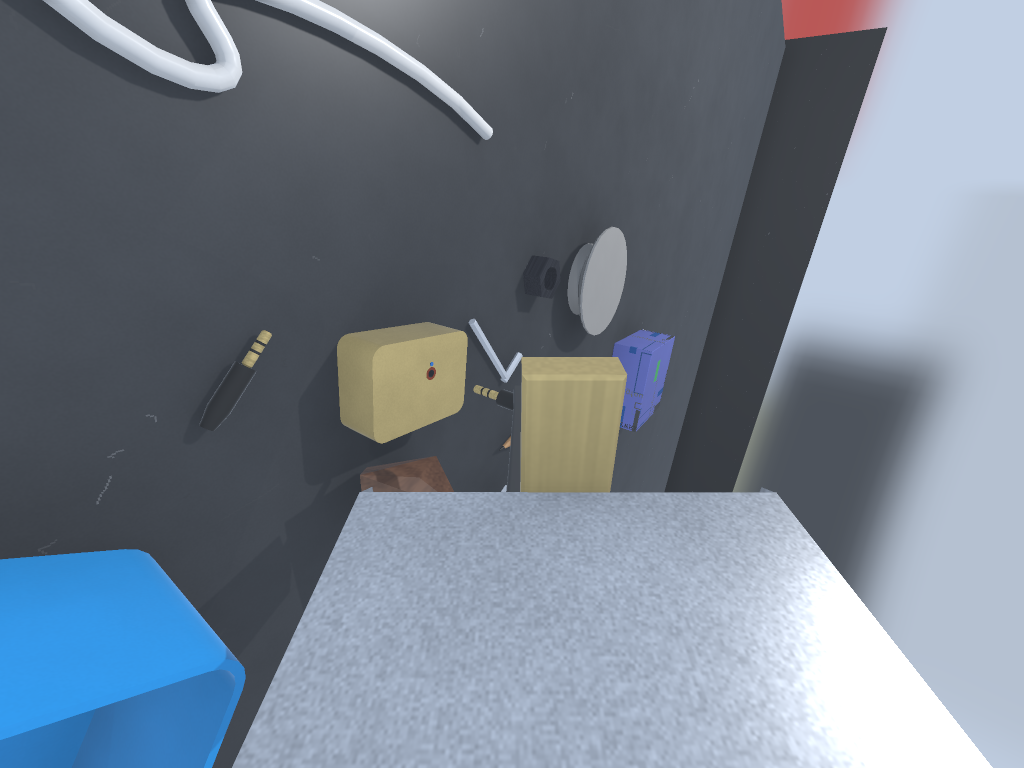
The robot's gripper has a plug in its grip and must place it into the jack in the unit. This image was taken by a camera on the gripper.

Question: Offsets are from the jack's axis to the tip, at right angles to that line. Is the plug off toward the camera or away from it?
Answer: toward
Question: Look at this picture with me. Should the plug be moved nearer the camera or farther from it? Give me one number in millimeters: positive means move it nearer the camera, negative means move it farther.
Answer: -1.2 mm
